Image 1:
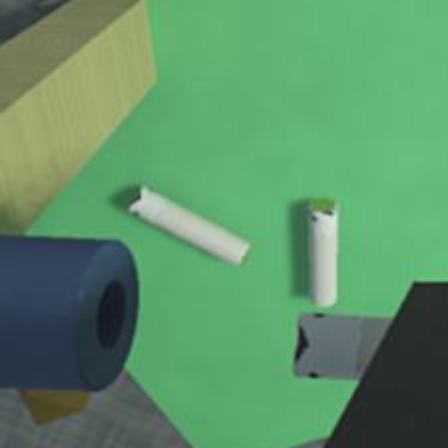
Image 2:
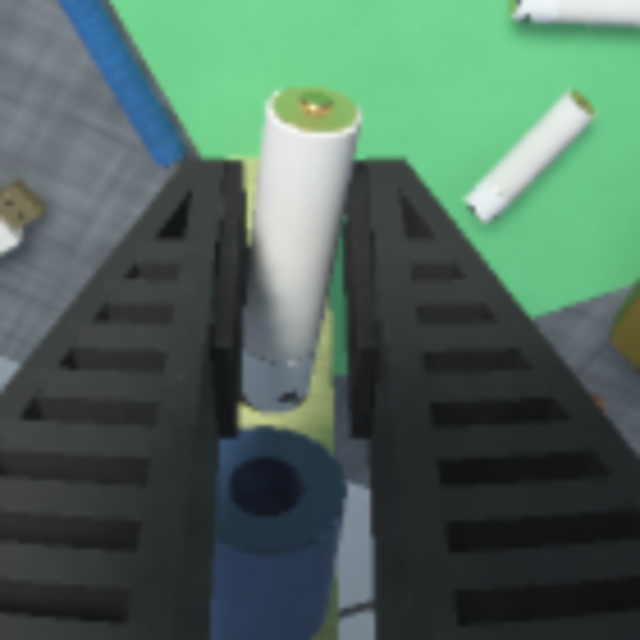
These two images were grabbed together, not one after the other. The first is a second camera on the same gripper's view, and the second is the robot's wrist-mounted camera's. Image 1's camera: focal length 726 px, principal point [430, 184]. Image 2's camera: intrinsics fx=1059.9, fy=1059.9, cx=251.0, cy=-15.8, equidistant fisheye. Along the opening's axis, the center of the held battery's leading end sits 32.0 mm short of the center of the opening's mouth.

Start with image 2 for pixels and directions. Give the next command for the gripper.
Swing the held battery's rear end 5° left and 4° closer to the camera, pivoting on its tip. Move the held battery 0.0058 m farther from the camera. Then guide it straight in.
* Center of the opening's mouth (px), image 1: [111, 314]
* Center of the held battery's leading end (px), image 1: [296, 344]
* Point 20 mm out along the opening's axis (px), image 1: [230, 319]
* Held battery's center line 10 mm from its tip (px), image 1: [357, 347]
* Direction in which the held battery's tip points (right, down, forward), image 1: [-0.99, -0.09, -0.12]
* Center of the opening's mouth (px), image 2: [265, 486]
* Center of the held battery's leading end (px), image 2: [268, 387]
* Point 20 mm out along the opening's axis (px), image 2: [269, 409]
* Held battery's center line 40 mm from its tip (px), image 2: [310, 138]
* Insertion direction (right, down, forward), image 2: [-0.02, 0.88, 0.48]
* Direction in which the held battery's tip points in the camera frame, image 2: [-0.10, 0.90, 0.42]
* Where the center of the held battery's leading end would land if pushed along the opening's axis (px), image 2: [262, 516]
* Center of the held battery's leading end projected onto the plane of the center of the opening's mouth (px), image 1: [97, 336]
